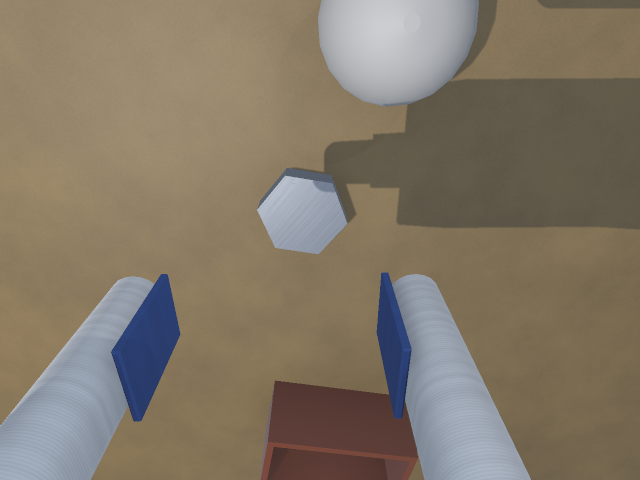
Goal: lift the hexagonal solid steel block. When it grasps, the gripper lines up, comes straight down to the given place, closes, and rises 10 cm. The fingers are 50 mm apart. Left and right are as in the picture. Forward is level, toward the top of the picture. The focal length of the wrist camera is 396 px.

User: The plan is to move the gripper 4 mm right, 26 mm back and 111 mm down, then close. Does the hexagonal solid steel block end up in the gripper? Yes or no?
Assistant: Yes
